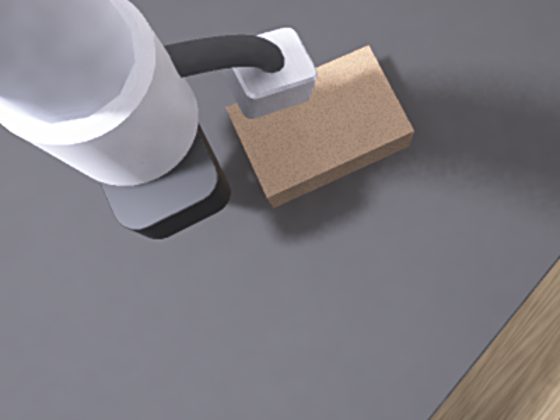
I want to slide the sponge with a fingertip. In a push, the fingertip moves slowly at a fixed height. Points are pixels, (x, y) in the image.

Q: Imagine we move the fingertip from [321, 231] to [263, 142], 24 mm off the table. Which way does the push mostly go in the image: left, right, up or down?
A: up

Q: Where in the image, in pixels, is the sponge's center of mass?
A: [320, 127]

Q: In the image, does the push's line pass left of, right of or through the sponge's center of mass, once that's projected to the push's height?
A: Left of it

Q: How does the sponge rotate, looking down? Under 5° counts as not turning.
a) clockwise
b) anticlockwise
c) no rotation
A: a
